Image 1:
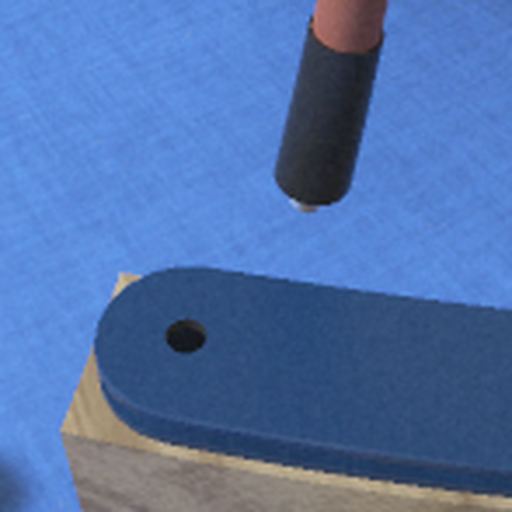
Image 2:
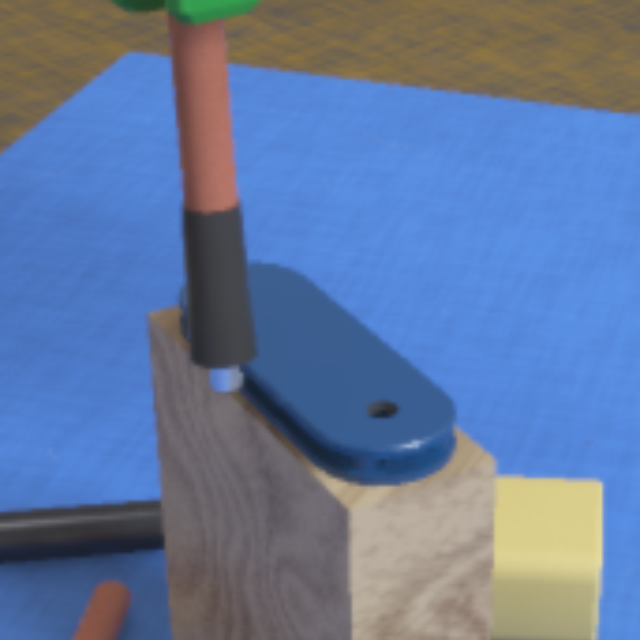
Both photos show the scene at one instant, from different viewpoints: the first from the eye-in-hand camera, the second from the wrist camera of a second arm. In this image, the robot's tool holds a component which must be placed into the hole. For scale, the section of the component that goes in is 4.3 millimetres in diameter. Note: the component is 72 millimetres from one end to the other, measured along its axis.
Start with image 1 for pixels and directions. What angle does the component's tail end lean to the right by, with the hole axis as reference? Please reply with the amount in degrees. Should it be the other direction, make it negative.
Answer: 6
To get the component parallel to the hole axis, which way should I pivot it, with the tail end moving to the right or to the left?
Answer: Left
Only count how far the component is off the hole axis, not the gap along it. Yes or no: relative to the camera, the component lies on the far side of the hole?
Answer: Yes
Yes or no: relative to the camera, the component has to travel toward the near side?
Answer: Yes
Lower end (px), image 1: [306, 200]
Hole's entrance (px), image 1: [186, 336]
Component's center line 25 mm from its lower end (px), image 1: [342, 50]
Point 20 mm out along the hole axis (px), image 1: [179, 224]
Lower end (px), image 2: [226, 385]
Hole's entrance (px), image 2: [382, 409]
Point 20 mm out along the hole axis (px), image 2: [381, 290]
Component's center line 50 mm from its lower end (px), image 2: [197, 47]
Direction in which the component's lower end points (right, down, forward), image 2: [-0.03, 0.92, 0.38]
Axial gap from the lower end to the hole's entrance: 5 mm
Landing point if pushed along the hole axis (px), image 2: [227, 413]
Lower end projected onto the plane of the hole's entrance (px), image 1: [305, 225]
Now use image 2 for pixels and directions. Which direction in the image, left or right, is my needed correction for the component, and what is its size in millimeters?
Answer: Right, 22 mm
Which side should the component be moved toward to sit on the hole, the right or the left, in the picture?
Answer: right
